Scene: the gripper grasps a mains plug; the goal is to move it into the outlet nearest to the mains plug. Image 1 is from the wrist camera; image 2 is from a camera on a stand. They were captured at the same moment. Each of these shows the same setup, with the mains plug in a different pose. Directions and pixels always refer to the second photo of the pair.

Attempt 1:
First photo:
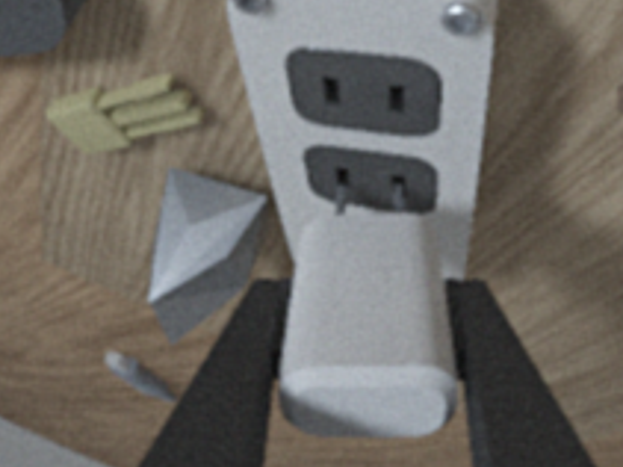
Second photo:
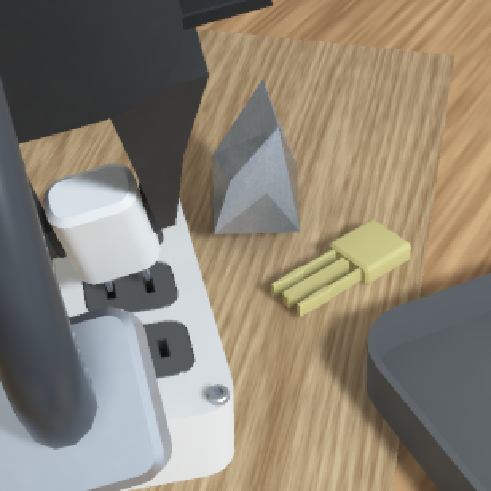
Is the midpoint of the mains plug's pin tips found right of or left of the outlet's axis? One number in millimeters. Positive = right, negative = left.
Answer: -0.3
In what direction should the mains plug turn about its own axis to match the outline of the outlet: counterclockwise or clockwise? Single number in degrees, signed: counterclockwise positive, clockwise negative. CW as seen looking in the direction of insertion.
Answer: -2
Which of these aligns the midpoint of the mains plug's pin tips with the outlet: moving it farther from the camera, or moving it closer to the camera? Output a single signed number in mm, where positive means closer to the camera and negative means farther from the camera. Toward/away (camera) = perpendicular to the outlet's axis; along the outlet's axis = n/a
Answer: 2.1
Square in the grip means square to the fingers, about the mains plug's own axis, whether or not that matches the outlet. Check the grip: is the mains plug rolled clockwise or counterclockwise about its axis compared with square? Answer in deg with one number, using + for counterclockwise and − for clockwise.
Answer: 2
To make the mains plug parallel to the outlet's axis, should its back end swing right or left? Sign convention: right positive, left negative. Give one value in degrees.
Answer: 9
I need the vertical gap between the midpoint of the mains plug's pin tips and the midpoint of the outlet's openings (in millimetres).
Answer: 2.7

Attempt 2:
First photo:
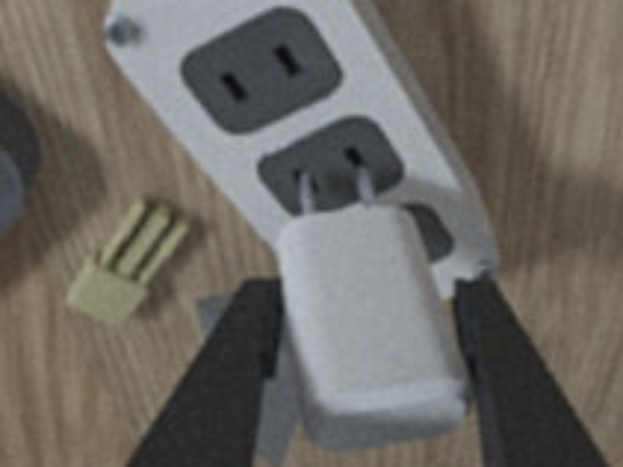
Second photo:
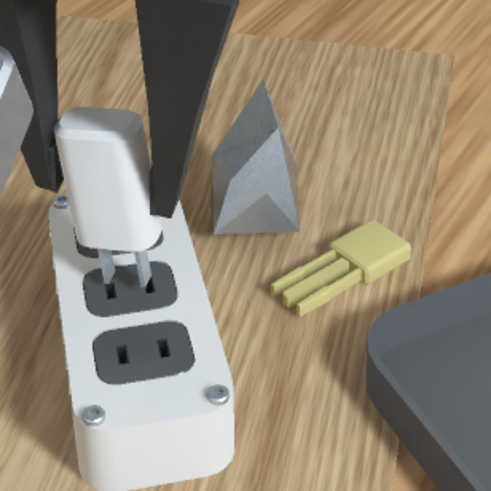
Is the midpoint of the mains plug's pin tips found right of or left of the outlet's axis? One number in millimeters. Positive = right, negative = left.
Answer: -0.4
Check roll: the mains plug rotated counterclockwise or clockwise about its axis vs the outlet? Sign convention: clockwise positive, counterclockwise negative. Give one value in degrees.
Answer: 27
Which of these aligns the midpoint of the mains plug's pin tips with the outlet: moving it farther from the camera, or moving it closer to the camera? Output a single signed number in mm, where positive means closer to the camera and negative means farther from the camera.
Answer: -0.1
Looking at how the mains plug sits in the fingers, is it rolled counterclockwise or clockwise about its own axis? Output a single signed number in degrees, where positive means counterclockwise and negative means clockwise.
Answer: 0
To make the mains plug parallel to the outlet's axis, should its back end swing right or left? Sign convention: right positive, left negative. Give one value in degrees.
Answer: 6
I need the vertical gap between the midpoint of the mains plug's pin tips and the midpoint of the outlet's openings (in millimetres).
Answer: 3.4

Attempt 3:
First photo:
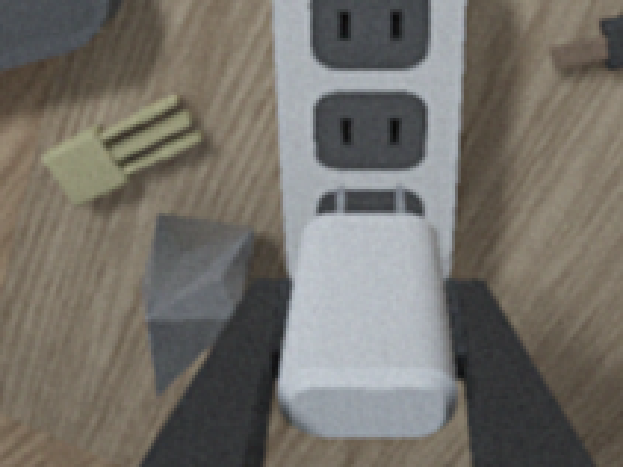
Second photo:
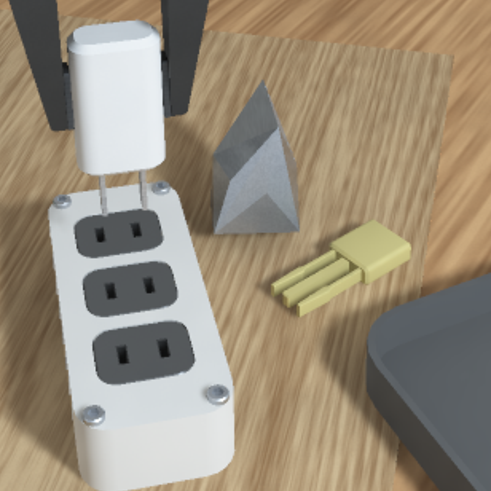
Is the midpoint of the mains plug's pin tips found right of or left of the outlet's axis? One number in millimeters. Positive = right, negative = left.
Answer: -0.1
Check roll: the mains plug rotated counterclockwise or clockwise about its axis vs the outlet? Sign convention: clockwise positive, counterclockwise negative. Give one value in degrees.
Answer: 0
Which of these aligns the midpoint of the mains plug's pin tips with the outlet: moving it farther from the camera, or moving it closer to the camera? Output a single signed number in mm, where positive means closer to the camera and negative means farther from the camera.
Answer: -0.4
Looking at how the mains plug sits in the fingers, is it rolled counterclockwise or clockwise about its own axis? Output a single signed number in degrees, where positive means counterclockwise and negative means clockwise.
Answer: 0
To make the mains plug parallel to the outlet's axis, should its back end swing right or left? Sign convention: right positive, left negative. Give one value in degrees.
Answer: 0
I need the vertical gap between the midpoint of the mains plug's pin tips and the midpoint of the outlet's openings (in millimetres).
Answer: 32.5
